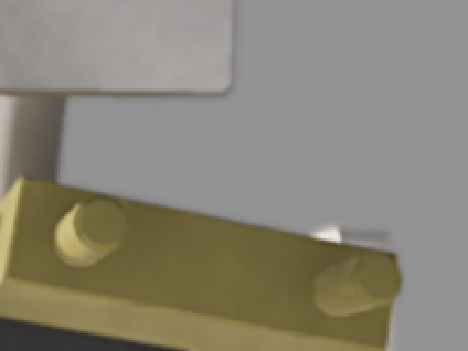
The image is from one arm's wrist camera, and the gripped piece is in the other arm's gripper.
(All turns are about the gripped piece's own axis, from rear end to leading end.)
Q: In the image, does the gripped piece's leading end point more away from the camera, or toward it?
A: toward
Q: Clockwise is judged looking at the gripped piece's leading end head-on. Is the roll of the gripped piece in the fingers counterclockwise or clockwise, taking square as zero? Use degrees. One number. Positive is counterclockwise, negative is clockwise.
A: -9
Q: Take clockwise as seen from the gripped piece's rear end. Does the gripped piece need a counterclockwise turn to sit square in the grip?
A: no
